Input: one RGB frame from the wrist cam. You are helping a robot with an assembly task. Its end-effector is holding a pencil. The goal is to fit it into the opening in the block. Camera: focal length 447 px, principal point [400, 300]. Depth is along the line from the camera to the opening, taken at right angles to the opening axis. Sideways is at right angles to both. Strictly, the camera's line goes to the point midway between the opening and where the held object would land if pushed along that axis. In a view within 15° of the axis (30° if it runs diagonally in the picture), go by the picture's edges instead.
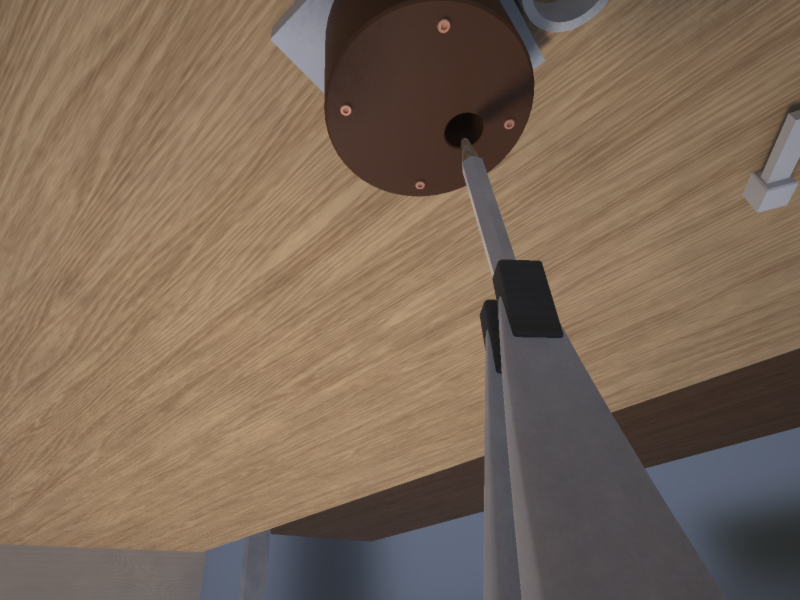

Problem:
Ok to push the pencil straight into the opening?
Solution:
Yes. It's lined up and straight, so guide it straight in.
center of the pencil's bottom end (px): [462, 133]
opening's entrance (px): [464, 131]
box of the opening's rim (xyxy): [445, 113, 483, 148]
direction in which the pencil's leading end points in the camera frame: [-0.09, -0.80, 0.60]
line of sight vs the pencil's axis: 35°
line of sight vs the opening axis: 35°
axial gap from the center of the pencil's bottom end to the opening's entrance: 2 mm
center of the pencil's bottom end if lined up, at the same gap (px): [465, 134]
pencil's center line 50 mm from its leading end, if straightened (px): [490, 223]
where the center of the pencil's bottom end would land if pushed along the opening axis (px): [461, 130]
